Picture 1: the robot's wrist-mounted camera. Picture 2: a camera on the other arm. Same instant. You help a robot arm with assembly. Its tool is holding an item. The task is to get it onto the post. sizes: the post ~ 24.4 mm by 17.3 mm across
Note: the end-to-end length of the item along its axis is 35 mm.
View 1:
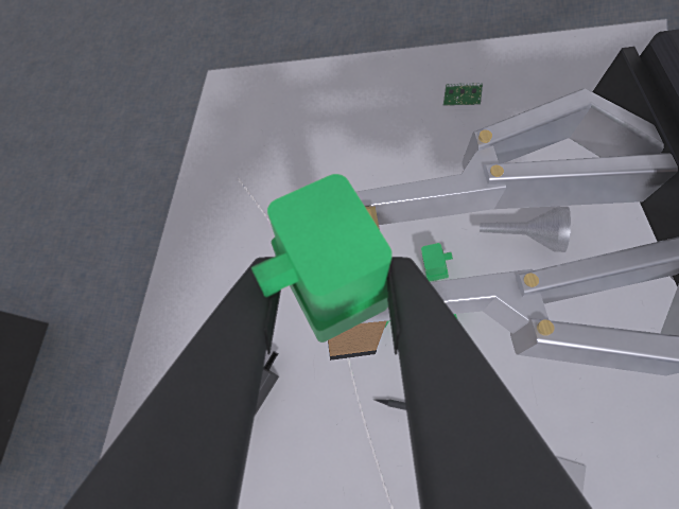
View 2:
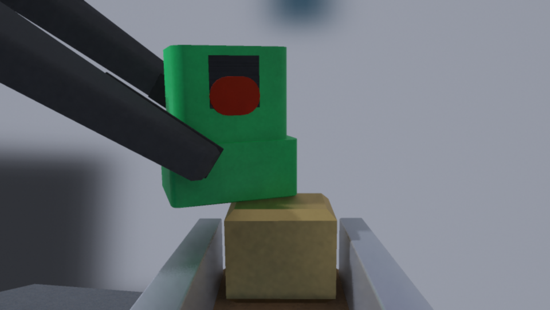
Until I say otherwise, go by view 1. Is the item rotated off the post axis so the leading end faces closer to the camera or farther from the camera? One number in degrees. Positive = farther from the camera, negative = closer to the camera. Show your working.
Leading end at (331, 283)
30 mm back along its center line: (328, 240)
If it were straight, that would be at (328, 240)
The difference has a component of 0.0 px farther from the camera
At about 3.76 px/mm, that's 0.0 / 3.76 = 0.0 mm
Its rear end leans asin(0.0 / 30) = 0° that way
Final answer: 0

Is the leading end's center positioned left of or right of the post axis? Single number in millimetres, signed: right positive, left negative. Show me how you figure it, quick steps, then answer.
Leading end at (331, 283), post at (354, 239)
Gap along the axis ≈ 0.1 mm
Pushed straight on, it lands at (331, 283)
Its miss has a component of 22.7 px left
Scale that way ≈ 3.24 px/mm
Offset = 22.7 / 3.24 = 7.0 mm
Final answer: -7.0

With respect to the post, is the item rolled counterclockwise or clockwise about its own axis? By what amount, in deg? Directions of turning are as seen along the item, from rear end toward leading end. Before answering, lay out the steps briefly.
Across its leading end, its midline runs from (296, 300) to (364, 266)
Matched to the post, that would run from (293, 288) to (369, 278)
So it's rolled about 20° counterclockwise
Final answer: Counterclockwise, 20°

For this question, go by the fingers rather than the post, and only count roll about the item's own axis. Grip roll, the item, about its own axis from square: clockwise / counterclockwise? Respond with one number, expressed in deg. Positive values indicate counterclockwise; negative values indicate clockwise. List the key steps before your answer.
Across its leading end, its midline runs from (296, 300) to (364, 266)
Square in the fingers, that would run from (293, 283) to (369, 283)
So it's rolled about 28° counterclockwise
Final answer: 28

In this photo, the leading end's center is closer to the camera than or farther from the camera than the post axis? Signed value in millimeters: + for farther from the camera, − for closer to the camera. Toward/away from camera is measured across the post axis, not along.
-14.8
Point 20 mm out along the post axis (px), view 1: (356, 208)
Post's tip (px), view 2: (280, 200)
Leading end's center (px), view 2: (226, 190)
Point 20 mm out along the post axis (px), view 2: (279, 115)
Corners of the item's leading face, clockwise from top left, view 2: (161, 185), (268, 176), (299, 196), (171, 209)
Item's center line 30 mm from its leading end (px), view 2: (223, 70)
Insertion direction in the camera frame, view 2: [0.01, 0.98, 0.18]
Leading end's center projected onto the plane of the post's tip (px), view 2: (226, 191)
